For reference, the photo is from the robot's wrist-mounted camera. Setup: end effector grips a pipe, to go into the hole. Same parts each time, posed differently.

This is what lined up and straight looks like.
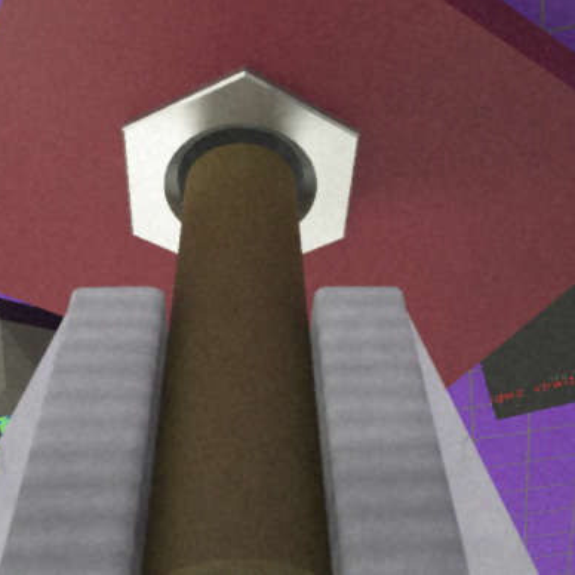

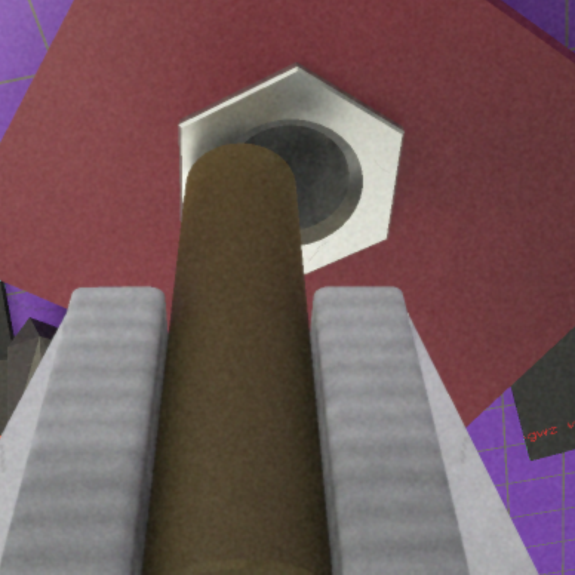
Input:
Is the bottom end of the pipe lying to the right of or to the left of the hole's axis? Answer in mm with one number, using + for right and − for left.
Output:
-6.5
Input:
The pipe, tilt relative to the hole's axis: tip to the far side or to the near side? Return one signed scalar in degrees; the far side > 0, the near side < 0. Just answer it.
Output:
-6.7
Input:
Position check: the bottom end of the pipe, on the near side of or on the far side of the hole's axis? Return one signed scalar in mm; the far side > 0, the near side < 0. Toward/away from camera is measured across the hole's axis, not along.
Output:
-1.5
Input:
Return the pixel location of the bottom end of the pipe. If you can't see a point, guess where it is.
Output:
(240, 188)
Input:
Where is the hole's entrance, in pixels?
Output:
(289, 186)
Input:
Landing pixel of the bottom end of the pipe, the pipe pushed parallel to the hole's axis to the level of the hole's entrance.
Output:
(241, 178)
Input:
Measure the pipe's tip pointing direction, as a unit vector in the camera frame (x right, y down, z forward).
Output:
[-0.05, -0.59, 0.80]

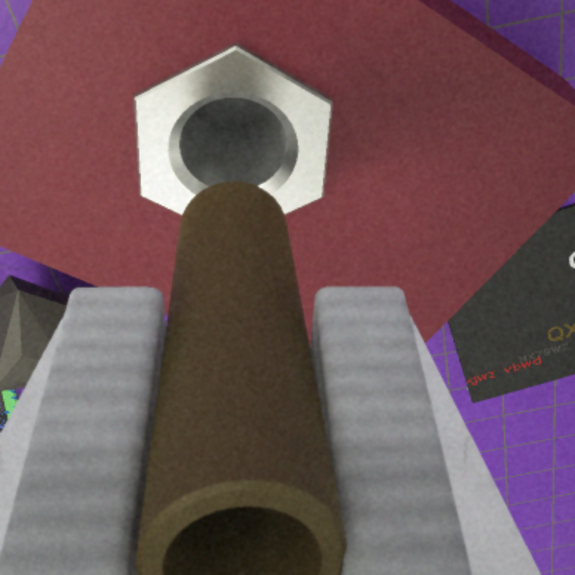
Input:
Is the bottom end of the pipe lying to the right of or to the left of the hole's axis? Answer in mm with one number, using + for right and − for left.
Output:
-0.2
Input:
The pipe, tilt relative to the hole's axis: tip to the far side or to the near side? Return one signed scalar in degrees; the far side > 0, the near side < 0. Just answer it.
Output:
9.5
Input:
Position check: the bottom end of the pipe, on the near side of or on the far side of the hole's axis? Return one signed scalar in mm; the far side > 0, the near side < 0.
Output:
2.0
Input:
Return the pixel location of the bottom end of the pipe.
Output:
(233, 230)
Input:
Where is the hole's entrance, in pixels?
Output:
(233, 151)
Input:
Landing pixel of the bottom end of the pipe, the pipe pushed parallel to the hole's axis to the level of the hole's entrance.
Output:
(232, 162)
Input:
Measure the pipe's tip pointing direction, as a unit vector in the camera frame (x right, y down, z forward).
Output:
[-0.09, -0.38, 0.92]

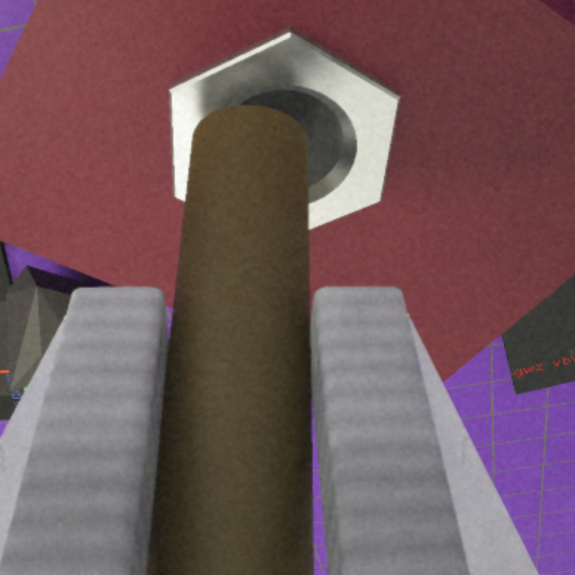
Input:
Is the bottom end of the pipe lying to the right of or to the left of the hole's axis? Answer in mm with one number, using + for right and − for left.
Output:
-4.2
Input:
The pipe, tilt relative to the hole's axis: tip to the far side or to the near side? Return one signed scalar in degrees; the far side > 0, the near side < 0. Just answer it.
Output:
-16.7
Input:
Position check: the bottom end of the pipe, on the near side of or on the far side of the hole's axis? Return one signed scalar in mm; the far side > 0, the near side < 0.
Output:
-4.6
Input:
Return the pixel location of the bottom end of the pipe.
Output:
(250, 144)
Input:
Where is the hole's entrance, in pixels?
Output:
(282, 150)
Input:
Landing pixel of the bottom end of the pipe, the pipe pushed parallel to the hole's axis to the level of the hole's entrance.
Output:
(249, 123)
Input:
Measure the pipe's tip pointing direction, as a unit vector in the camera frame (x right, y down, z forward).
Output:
[0.00, -0.80, 0.59]
